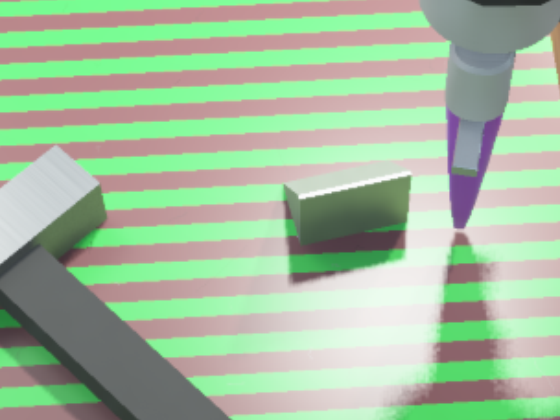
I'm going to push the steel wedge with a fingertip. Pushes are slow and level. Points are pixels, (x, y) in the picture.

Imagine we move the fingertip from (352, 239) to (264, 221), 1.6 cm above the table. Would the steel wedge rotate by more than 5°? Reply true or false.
true
